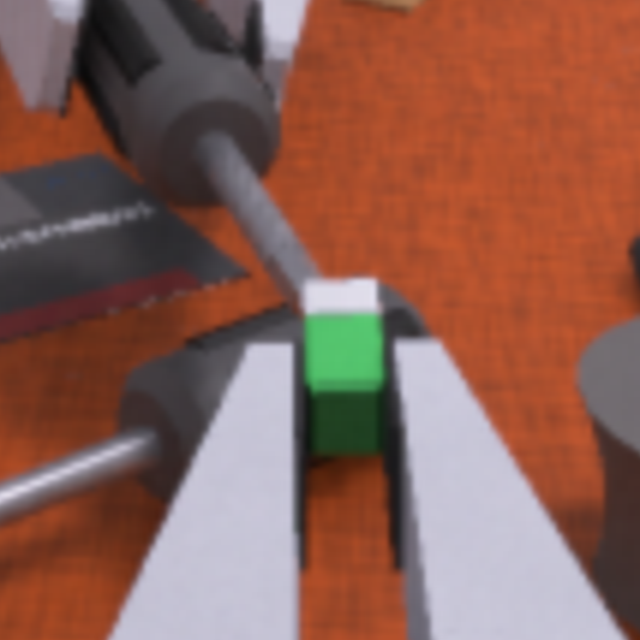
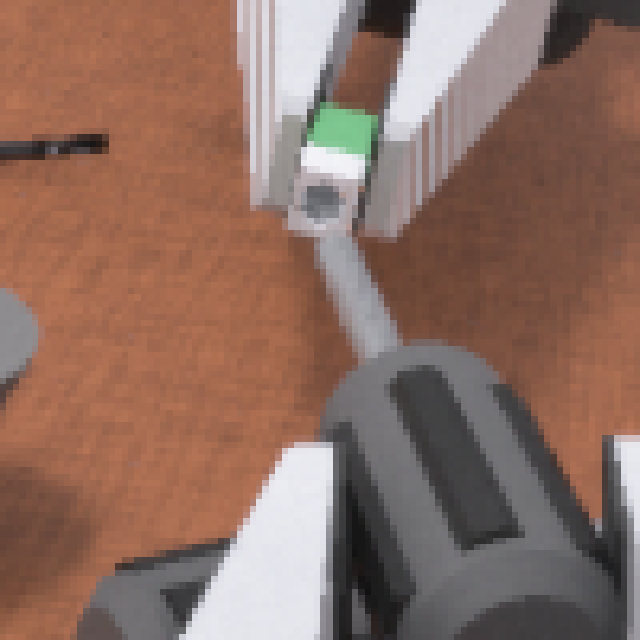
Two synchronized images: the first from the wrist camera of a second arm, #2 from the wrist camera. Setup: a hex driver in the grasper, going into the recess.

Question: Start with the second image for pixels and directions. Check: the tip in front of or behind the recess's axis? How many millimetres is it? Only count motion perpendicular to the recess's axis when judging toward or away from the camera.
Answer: behind, 2.1 mm

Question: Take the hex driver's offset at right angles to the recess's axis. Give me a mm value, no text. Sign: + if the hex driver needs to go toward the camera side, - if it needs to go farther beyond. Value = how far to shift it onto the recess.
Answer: 2.1

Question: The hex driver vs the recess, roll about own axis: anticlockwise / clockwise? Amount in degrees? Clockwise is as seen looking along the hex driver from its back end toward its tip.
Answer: Hard to tell from this view: probably between 11 degrees clockwise and 22 degrees anticlockwise. I'd look again from closer, or from another side.
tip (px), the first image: (314, 303)
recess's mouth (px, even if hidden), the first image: (340, 316)
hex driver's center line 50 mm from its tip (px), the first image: (203, 133)
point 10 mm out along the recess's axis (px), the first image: (338, 277)
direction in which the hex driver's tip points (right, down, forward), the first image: [0.32, 0.40, -0.86]
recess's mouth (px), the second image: (322, 205)
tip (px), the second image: (333, 249)
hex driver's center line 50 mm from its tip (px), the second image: (420, 443)
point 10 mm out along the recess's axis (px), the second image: (312, 236)
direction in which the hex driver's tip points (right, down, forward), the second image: [-0.25, -0.40, 0.88]
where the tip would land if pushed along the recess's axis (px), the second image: (340, 225)
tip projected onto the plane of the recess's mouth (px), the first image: (315, 333)
